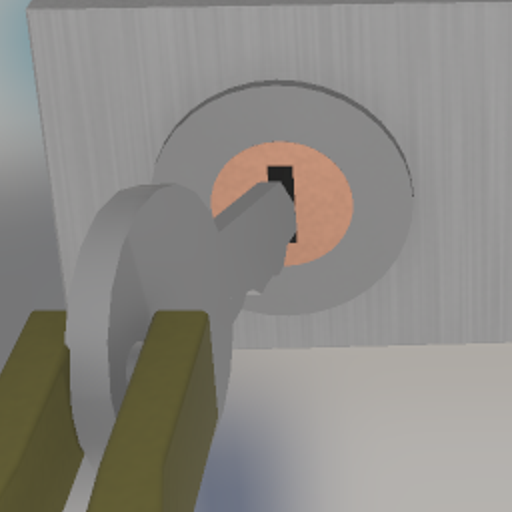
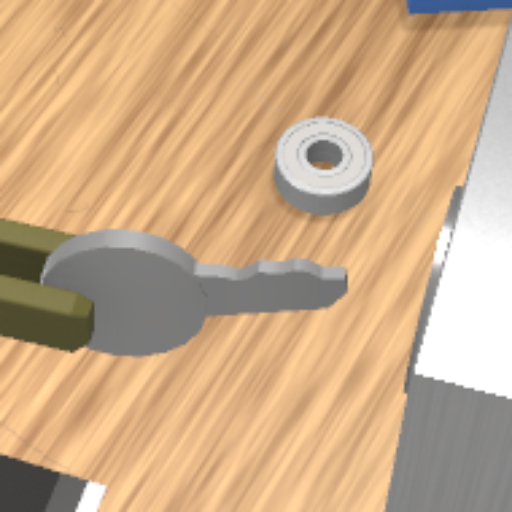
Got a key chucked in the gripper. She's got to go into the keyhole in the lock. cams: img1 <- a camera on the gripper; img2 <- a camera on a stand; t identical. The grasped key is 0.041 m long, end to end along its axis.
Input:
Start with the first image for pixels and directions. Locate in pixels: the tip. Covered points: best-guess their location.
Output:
[285, 217]
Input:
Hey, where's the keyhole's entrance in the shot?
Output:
[282, 204]
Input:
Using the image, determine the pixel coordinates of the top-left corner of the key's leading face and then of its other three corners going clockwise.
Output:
[272, 204], [294, 203], [297, 230], [275, 230]
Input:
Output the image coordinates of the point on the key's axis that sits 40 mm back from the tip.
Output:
[96, 390]
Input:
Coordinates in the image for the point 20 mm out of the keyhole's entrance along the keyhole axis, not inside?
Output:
[264, 313]
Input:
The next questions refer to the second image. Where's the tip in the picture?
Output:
[346, 279]
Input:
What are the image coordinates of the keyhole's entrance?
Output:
[430, 288]
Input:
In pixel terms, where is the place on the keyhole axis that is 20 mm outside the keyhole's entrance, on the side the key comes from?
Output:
[278, 250]
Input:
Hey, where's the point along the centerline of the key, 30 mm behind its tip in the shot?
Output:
[123, 294]
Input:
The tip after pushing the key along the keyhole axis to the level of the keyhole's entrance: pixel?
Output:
[428, 300]
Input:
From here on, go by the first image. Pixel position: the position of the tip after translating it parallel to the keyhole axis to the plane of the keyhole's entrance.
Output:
[293, 163]
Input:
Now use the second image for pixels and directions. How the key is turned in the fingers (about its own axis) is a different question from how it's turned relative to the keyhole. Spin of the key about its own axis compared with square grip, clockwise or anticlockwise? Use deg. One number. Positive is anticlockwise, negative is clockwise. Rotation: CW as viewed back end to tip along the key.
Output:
5
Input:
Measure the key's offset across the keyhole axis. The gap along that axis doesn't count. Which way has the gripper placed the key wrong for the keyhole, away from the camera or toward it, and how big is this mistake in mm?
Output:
Away from the camera, 4.8 mm.
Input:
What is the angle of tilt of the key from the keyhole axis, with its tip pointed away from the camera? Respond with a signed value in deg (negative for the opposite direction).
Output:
-3
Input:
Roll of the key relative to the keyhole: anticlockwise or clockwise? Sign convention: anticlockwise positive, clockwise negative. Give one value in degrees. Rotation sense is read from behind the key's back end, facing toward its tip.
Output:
6
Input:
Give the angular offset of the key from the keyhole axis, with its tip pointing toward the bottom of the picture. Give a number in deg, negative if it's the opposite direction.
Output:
-18
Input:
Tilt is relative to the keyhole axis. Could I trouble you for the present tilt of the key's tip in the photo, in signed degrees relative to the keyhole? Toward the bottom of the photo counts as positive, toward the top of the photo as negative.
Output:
-18°
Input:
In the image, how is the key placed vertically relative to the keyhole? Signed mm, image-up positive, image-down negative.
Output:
-1.5 mm
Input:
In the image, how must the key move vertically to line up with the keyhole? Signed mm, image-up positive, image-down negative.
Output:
+1.5 mm
